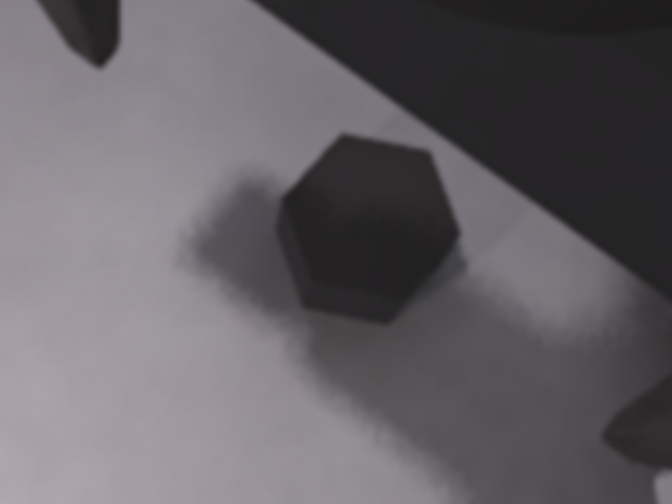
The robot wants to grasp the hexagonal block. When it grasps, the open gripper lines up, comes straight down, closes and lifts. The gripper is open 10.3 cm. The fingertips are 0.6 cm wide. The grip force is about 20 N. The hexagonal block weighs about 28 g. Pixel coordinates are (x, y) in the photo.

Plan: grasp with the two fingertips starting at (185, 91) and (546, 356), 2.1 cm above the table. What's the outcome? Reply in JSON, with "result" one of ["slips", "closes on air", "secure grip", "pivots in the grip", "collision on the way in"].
{"result": "secure grip"}
